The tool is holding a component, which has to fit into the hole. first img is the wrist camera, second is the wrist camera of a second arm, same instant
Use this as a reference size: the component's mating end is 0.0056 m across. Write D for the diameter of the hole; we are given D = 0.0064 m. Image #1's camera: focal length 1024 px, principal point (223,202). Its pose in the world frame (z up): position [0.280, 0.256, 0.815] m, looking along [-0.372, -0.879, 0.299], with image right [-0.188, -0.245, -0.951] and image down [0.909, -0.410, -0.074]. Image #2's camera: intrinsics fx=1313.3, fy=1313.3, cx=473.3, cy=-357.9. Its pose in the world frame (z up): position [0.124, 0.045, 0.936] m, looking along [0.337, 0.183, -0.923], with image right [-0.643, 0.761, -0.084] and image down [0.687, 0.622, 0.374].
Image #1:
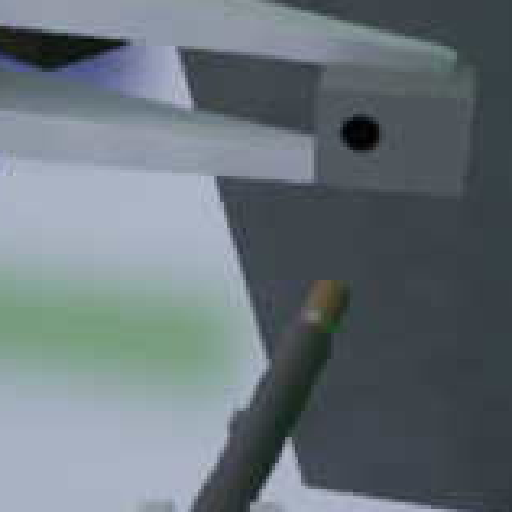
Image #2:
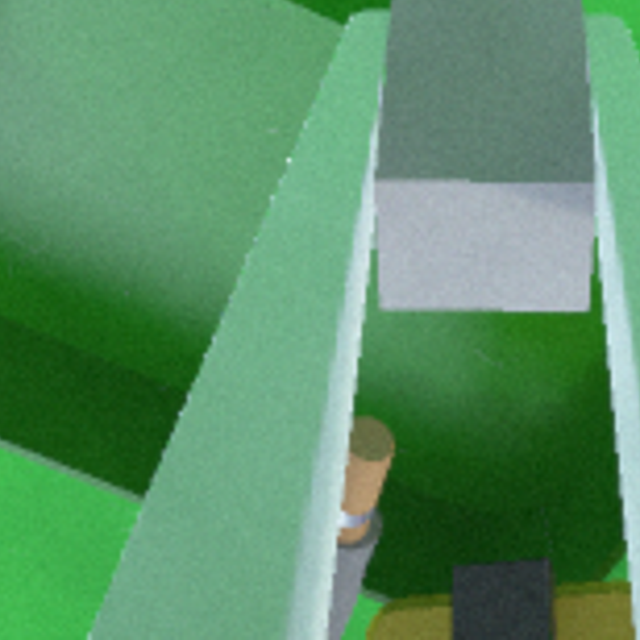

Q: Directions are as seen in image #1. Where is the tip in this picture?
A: (333,292)
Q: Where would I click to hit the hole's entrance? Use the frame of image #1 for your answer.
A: (361,134)
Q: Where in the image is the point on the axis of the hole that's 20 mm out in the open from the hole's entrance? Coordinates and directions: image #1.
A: (349,185)
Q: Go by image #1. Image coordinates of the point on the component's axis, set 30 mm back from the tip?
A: (251,453)
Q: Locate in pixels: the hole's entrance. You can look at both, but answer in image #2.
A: (498,233)
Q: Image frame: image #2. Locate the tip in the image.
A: (368,438)
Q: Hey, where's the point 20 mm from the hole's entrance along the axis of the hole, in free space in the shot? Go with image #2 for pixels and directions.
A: (496,370)
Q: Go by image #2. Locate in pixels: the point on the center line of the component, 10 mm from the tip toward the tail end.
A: (342,516)
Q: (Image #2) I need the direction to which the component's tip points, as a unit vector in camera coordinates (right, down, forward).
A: [0.28, -0.93, -0.22]
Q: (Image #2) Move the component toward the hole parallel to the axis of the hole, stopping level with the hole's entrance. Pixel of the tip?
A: (356,237)
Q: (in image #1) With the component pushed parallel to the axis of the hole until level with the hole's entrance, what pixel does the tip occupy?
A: (352,201)
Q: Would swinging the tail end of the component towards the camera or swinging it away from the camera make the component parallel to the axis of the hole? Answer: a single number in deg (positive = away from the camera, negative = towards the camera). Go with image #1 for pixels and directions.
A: -18
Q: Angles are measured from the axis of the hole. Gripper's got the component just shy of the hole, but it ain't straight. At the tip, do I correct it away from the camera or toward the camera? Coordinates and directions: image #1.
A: Away
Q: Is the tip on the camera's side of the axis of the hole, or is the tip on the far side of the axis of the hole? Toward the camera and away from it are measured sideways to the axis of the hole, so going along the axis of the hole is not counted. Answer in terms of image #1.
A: Far side
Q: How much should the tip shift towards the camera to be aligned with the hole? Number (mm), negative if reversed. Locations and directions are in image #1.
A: 13
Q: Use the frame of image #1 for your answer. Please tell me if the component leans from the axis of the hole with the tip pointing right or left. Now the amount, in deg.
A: Right, 12°
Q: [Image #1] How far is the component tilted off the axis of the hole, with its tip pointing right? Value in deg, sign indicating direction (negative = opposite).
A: 12
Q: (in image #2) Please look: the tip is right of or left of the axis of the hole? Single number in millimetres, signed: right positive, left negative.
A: -13
